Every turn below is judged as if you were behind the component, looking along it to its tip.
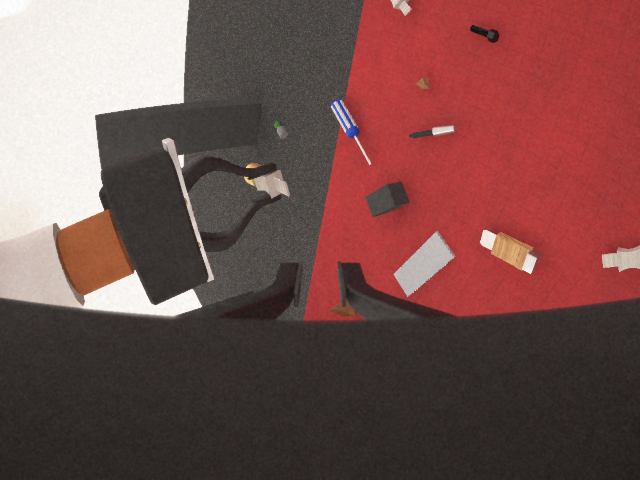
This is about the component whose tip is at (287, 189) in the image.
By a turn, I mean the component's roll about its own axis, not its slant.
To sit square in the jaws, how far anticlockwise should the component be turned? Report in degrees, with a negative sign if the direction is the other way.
7
